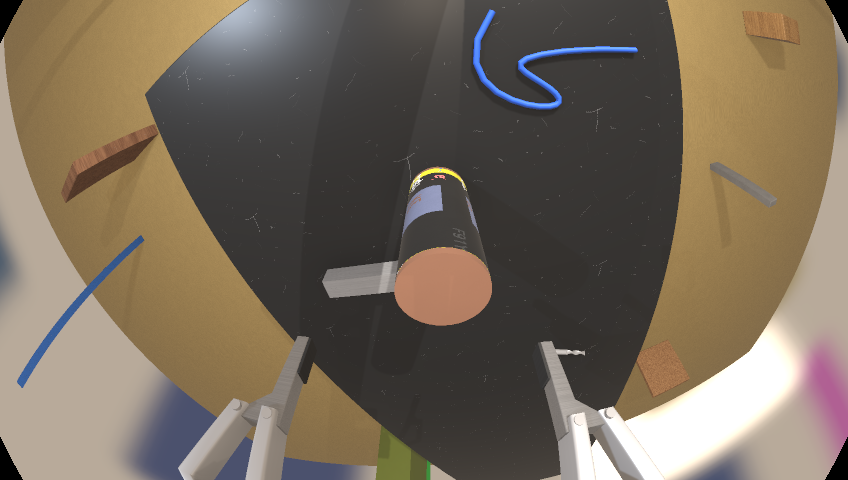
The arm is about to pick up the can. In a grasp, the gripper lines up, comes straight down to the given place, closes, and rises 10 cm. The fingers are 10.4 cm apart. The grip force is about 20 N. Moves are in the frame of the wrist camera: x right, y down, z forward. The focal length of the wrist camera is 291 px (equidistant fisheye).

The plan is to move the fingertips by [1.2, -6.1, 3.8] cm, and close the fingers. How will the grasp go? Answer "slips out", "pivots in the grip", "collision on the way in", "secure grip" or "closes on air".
slips out
